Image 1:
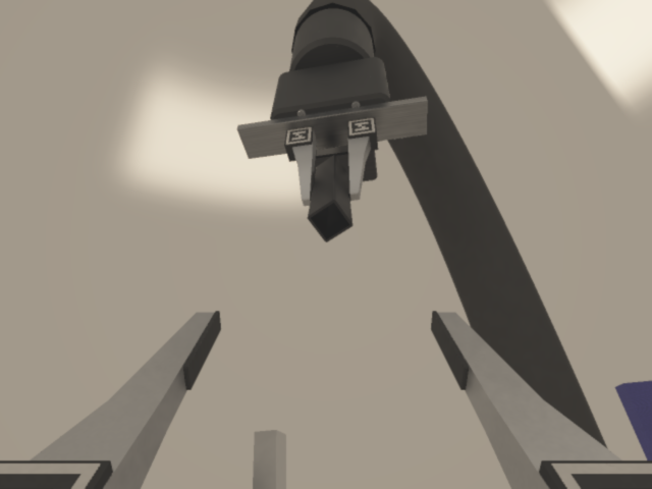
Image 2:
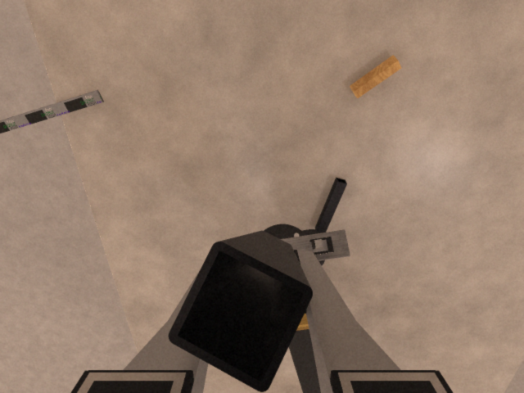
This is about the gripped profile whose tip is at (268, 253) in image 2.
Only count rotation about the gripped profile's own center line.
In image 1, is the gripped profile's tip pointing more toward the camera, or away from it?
Toward
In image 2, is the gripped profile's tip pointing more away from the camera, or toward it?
Away
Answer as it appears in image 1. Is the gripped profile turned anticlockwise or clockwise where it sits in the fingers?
Anticlockwise
